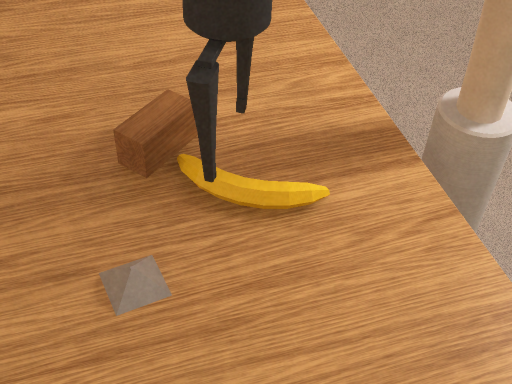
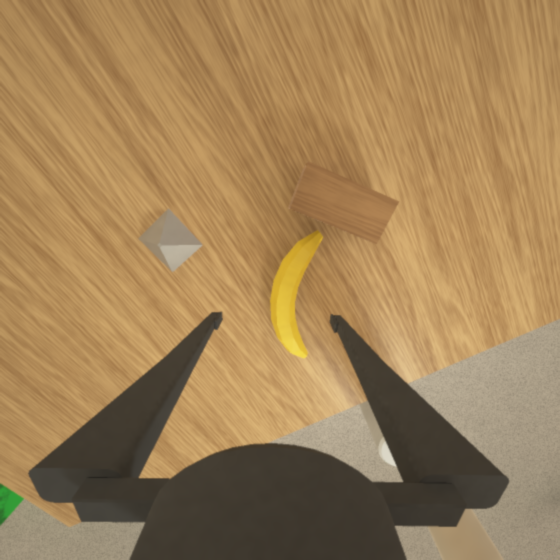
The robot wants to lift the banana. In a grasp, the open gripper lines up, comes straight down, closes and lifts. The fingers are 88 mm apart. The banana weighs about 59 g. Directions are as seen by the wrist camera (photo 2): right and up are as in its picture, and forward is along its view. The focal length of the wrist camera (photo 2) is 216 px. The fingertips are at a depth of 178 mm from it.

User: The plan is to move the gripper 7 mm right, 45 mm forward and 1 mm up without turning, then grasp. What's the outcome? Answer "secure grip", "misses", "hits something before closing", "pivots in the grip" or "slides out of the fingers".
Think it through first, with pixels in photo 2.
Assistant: Open fingertips: (241, 307) and (326, 309)
Their height above the table: 31 mm
Way in: clear.
Between the pads: nothing. They close 7 mm short of it.
Answer: misses
